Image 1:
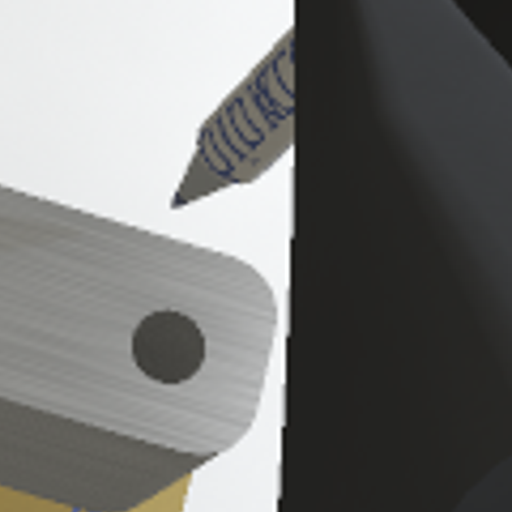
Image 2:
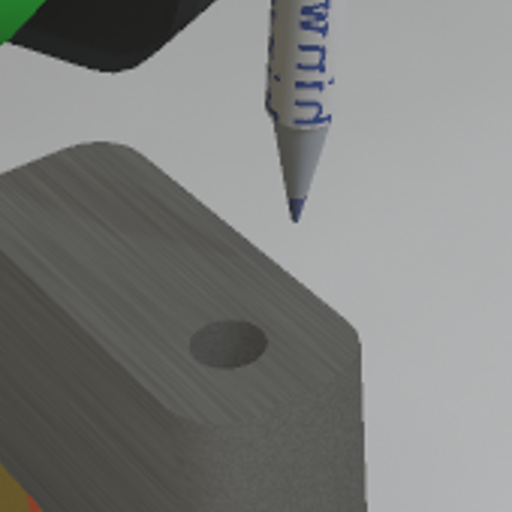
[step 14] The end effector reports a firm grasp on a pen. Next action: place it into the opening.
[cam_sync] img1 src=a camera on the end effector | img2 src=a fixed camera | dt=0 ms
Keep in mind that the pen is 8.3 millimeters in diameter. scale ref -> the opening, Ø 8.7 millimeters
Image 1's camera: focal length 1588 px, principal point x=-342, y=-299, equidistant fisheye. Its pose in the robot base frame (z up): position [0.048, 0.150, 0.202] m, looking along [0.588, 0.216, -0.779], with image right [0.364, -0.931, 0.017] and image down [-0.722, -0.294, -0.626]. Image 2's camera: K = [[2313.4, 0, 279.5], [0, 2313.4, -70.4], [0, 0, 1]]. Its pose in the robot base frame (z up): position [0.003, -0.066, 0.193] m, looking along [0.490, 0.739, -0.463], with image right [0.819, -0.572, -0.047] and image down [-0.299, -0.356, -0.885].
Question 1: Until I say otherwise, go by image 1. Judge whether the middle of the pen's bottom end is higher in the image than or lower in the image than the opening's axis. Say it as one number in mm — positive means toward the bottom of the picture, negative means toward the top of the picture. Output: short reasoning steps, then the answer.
Leading end at x=174, y=205, opening at x=168, y=346
Gap along the axis ≈ 8.1 mm
Pushed straight in, it lands at x=153, y=230
Its miss has a component of 117.4 px toward the top of the picture
Scale that way ≈ 8.34 px/mm
Offset = 117.4 / 8.34 = 14.1 mm
So: -14.1
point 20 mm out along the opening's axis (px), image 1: x=227, y=291
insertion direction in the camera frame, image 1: [-0.02, 0.63, 0.78]
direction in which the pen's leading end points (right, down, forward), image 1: [-0.12, 0.63, 0.77]
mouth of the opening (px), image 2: x=228, y=344
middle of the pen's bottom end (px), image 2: x=295, y=220
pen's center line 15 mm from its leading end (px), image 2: x=302, y=111
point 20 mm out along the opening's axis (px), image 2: x=217, y=193
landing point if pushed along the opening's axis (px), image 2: x=298, y=278
